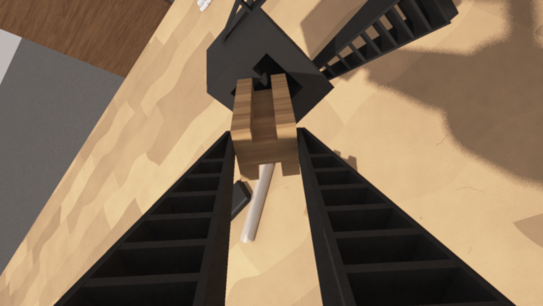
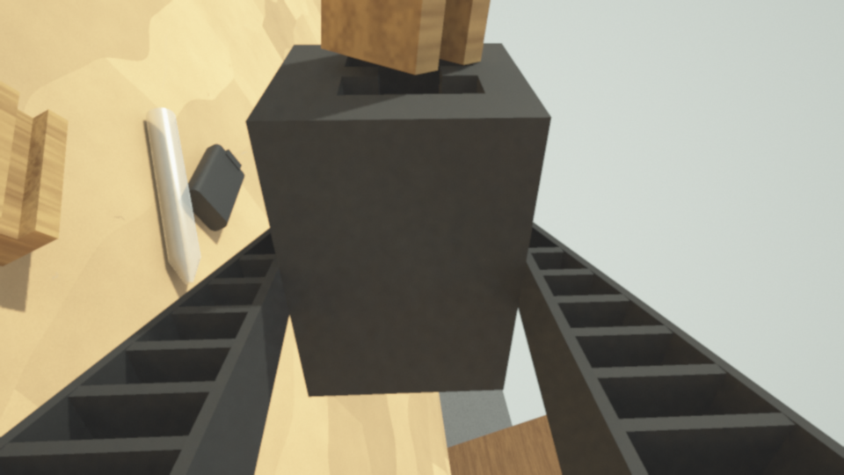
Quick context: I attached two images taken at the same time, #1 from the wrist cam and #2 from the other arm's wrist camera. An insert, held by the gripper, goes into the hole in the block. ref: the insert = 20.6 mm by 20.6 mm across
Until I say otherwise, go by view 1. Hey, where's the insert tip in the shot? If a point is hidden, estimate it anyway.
(264, 98)

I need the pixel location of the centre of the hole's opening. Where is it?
(267, 90)

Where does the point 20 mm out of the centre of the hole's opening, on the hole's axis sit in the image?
(275, 110)

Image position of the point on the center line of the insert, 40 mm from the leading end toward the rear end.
(266, 147)

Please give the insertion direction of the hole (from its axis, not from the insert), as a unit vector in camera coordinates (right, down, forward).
[-0.17, -0.56, 0.81]

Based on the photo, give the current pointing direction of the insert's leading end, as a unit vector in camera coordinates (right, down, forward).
[-0.04, -0.56, 0.83]

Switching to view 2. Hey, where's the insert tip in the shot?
(403, 55)

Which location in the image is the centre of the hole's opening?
(409, 70)

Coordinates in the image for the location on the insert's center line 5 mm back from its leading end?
(405, 25)

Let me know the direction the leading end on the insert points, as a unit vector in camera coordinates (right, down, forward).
[-0.11, 0.85, 0.52]

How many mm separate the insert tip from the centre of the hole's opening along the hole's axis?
1.8 mm

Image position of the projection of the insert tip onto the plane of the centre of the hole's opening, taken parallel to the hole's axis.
(403, 65)

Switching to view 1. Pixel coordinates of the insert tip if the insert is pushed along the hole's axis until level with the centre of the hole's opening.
(263, 97)

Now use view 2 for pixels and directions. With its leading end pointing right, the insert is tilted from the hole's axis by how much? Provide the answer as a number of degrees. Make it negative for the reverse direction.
-6.0

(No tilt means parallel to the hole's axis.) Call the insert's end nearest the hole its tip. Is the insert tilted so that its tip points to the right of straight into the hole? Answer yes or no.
no

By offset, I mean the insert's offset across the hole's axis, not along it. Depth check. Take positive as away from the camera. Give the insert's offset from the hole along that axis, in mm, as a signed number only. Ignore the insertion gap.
+3.4

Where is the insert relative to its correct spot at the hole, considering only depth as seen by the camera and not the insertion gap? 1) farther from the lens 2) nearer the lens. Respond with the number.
1

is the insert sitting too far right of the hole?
no

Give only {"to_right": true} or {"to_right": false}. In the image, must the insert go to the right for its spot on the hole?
{"to_right": true}

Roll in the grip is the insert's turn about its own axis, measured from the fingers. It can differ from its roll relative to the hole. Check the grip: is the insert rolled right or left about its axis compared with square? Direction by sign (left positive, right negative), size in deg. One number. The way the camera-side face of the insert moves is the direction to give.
-5.4

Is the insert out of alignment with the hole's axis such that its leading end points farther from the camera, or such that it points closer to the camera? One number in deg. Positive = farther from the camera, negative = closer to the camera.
-5.0

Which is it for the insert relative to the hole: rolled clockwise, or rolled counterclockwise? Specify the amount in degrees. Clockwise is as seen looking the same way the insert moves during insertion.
clockwise, 38.7°

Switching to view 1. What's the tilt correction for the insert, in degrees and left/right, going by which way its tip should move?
7.1° left
